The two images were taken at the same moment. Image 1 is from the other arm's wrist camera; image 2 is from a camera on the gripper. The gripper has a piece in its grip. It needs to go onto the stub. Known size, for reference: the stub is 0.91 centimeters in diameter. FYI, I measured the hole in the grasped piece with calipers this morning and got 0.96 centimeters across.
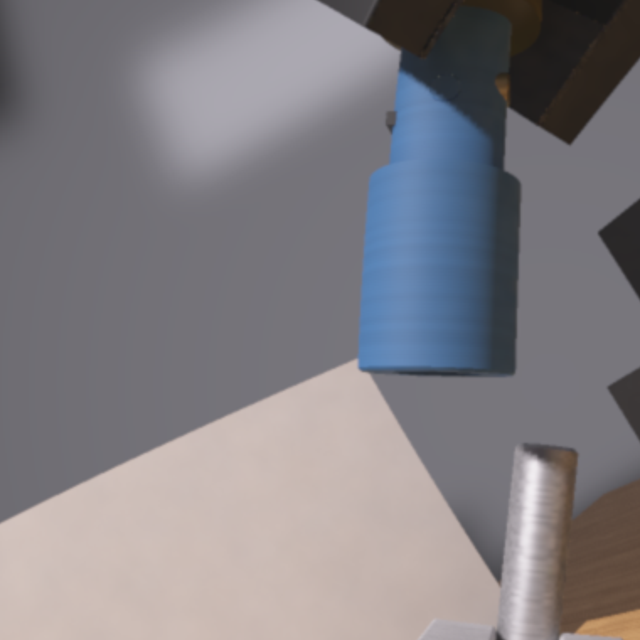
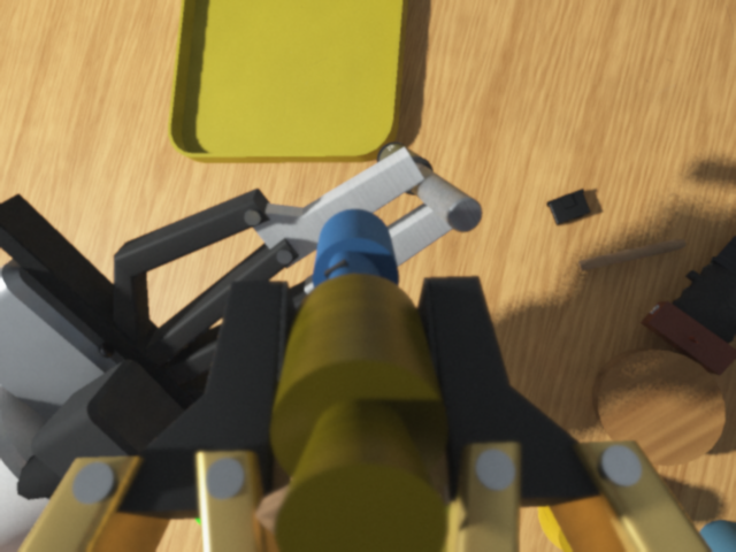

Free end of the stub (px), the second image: (466, 215)
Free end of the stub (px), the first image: (547, 446)

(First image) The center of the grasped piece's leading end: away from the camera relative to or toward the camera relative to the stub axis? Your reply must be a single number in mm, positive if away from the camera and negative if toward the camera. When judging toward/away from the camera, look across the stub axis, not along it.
-25.1
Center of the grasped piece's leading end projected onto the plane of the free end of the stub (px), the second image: (352, 237)

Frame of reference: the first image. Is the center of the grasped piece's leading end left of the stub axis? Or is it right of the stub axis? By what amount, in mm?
14.6 mm left
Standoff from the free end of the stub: 4.9 mm
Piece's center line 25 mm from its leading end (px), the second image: (356, 287)
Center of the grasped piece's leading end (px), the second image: (355, 243)
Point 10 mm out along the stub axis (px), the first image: (554, 378)
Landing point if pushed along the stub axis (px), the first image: (430, 418)
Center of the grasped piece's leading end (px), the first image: (436, 373)
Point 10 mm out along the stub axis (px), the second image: (481, 227)

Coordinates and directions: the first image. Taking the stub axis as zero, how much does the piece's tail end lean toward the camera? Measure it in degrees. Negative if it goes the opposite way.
7

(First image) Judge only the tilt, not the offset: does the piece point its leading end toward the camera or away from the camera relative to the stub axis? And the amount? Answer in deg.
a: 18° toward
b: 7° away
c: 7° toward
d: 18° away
b
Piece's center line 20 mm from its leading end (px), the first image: (444, 194)
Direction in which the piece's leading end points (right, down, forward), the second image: [-0.03, -0.39, 0.92]
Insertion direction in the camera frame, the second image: [-0.18, -0.38, 0.91]

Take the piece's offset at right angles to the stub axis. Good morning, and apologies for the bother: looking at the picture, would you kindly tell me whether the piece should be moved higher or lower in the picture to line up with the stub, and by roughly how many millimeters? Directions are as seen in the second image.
Higher, by 3.9 mm

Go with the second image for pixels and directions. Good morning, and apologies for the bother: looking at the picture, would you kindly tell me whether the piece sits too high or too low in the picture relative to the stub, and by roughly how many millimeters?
Too low, by 3.9 mm
